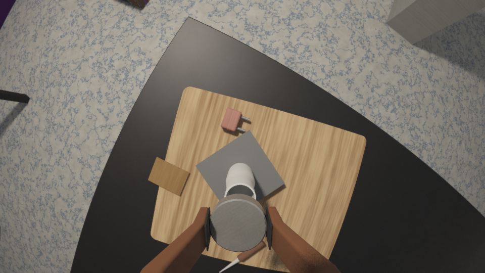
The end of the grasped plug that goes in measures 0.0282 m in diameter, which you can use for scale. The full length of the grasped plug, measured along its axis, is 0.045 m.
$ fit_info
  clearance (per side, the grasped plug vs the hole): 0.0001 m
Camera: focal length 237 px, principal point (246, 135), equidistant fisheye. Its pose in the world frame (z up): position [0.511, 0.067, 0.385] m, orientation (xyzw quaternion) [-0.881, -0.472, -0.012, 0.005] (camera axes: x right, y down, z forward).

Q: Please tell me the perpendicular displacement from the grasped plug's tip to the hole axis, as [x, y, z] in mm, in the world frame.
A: [1.0, -0.7, 0.0]

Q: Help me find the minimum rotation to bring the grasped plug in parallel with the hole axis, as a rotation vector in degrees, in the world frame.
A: [-2, 1, 0]

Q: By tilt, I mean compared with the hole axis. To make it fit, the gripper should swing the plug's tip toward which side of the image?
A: Left

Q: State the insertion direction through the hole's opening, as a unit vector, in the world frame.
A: [0.00, 0.00, -1.00]

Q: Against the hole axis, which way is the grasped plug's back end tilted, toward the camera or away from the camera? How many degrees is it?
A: 0°

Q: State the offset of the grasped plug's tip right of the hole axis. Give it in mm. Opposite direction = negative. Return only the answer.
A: 0.0
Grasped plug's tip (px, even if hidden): (240, 207)
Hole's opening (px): (240, 198)
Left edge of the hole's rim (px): (225, 198)
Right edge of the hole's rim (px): (254, 198)
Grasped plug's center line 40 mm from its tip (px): (237, 224)
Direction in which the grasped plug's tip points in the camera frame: [0.01, 0.00, 1.00]

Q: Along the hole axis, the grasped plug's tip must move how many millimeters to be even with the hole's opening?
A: Unclear from this far: roughly 17 to 42 mm. A closer look would help.
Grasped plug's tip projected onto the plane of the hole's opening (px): (240, 197)
